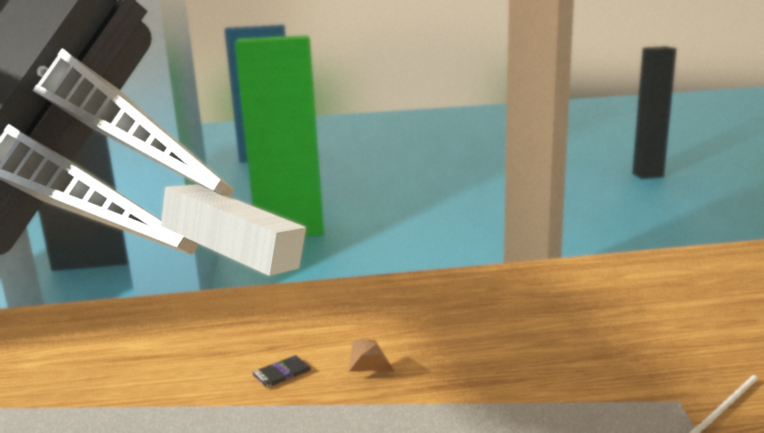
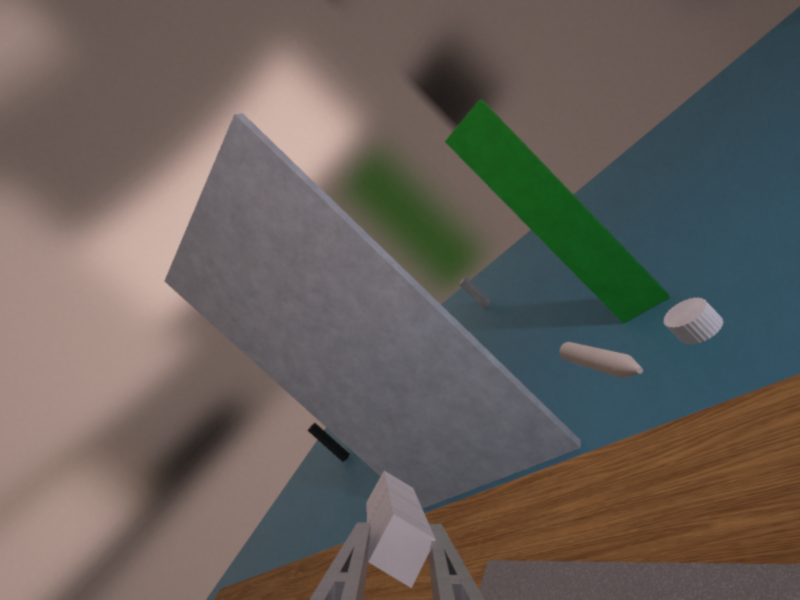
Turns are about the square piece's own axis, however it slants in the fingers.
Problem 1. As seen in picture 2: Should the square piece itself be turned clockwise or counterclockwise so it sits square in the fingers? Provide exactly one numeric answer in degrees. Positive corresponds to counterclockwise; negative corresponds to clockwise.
29
